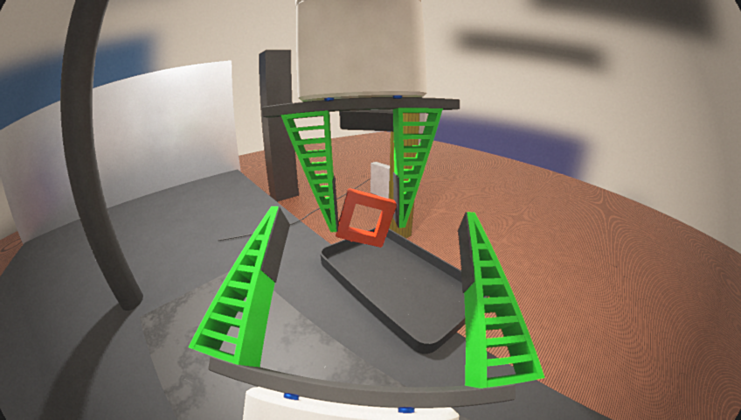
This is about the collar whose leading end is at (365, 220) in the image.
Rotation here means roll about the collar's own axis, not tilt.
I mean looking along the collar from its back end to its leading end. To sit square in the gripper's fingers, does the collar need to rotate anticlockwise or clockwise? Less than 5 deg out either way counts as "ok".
Clockwise
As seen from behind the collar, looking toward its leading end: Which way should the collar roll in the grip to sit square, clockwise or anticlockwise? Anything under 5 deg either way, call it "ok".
Clockwise
